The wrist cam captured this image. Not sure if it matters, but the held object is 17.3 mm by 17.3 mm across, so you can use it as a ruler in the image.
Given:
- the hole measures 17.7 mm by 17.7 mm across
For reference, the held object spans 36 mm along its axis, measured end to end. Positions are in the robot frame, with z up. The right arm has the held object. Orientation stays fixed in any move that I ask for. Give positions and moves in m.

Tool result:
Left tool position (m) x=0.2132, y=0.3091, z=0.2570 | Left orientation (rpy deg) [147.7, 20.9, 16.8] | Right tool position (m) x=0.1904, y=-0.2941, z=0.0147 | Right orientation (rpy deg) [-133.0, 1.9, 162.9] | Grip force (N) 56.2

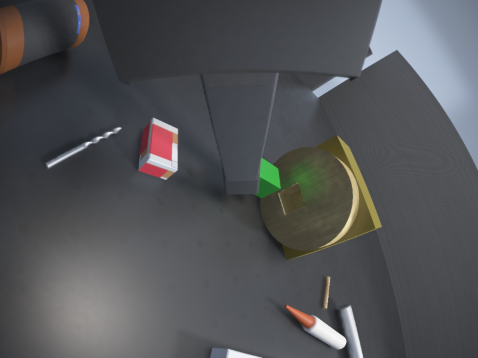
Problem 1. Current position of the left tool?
x=0.2132, y=0.3091, z=0.2570
